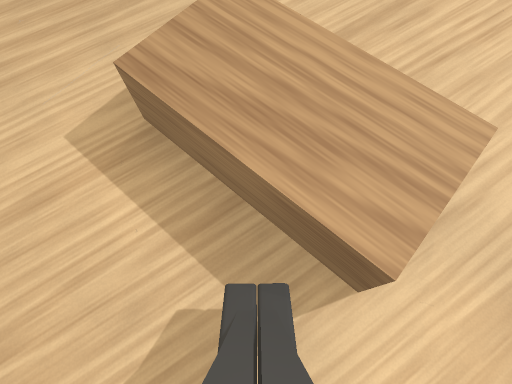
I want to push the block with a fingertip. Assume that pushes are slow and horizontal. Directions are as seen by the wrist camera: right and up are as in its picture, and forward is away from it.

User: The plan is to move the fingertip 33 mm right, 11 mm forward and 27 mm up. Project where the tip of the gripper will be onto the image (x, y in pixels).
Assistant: (350, 216)

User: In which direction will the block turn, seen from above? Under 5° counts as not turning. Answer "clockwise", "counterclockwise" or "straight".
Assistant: counterclockwise
